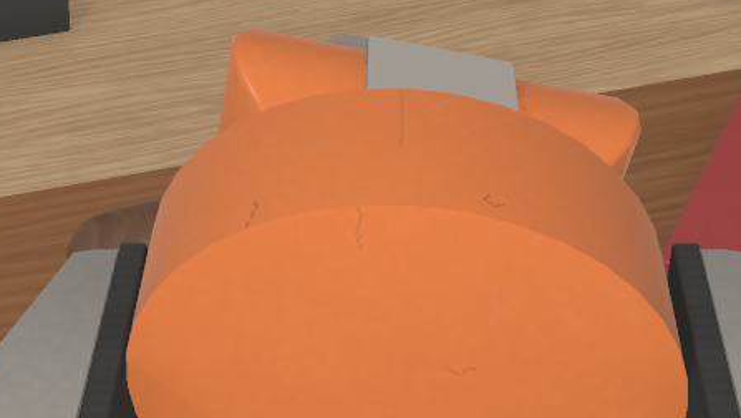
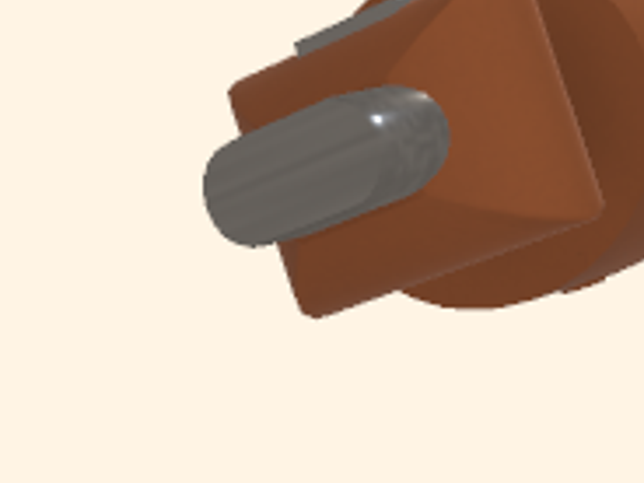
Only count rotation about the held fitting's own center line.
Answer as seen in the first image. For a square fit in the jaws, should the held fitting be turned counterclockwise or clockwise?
Counterclockwise
